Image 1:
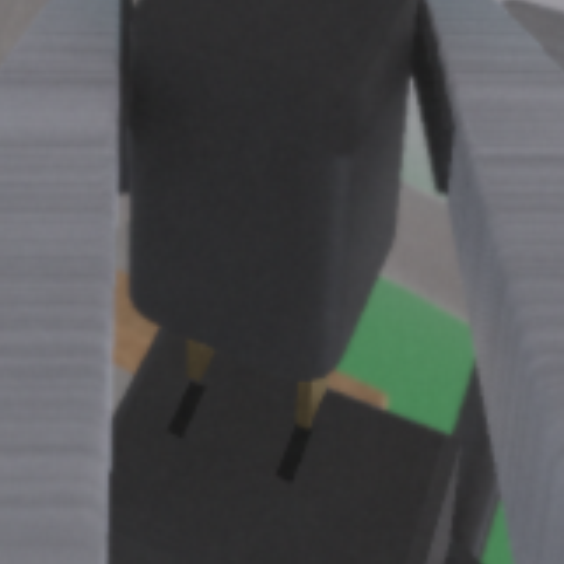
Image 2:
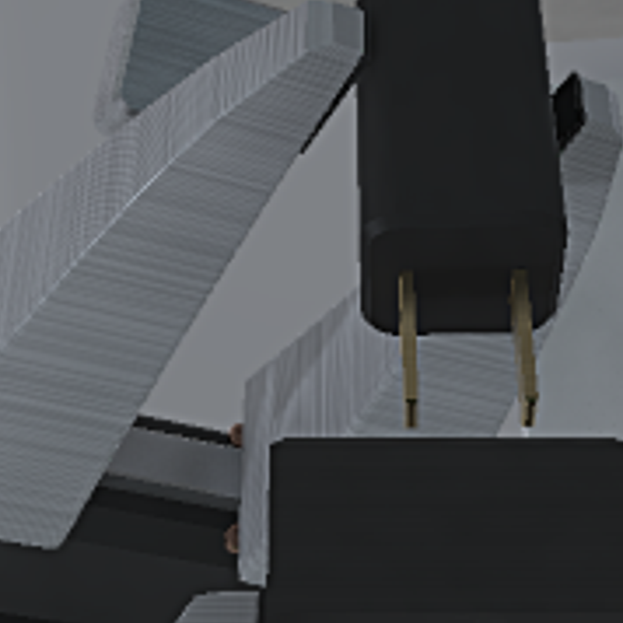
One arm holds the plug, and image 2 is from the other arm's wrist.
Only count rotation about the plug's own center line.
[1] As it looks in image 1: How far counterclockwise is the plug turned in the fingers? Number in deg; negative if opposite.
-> -26
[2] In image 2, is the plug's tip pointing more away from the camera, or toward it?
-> Toward
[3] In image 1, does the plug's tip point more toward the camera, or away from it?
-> Away
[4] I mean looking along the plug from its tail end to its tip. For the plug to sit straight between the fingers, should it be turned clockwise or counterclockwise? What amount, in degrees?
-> 26° counterclockwise
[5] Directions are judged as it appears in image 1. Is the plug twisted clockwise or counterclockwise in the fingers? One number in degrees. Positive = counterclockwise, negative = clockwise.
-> -26
